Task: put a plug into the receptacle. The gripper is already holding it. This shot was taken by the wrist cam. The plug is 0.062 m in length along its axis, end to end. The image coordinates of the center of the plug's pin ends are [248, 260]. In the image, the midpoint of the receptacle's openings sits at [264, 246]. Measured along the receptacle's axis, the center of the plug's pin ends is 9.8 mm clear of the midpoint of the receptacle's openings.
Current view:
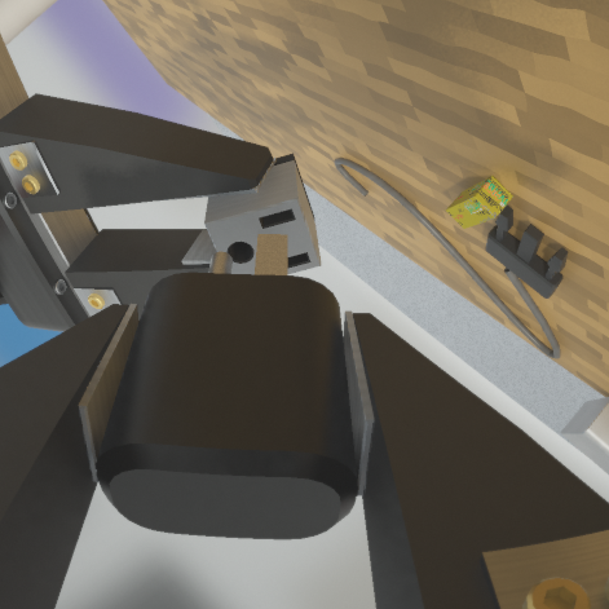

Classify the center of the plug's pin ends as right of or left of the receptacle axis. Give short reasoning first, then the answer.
Tip at [248, 260], receptacle at [264, 246]
Gap along the axis ≈ 9.8 mm
Pushed straight in, it lands at [249, 235]
Its miss has a component of 14.8 px left
Scale that way ≈ 4.31 px/mm
Offset = 14.8 / 4.31 = 3.4 mm
=> Left
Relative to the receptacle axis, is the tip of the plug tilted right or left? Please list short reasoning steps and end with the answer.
Tip at [248, 260]
50 mm back along its center line: [230, 445]
If it were straight, that would be at [245, 450]
The difference has a component of 14.7 px left
At about 6.64 px/mm, that's 14.7 / 6.64 = 2.2 mm
Its rear end leans asin(2.2 / 50) = 3° that way, so its tip points right
=> Right
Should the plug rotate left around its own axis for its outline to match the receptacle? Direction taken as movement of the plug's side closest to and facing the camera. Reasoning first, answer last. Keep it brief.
Across its tip, its midline runs from [211, 258] to [286, 261]
Matched to the receptacle, that would run from [213, 268] to [285, 251]
So it's rolled about 18° right
=> Yes
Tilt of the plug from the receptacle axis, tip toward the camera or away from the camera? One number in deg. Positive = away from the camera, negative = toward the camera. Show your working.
If it were straight, the plug would be seen about 36° from end-on
It's seen about 35° from end-on
Its rear end leans 36 - 35 = 1° toward the camera, so its tip points away from the camera
=> 1
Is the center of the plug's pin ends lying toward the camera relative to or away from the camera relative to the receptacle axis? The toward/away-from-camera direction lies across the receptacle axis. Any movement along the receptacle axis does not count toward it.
Toward
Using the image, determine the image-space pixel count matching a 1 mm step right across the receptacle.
4.3
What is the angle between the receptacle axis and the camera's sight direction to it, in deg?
35
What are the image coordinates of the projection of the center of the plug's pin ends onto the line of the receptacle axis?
[264, 271]
